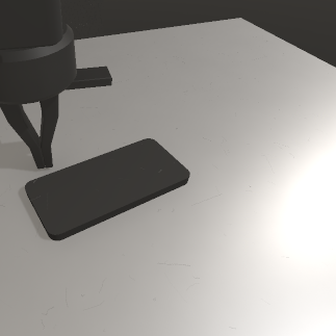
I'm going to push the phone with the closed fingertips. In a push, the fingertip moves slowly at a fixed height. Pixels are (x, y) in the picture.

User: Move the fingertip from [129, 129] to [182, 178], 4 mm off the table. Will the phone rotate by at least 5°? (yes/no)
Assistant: yes
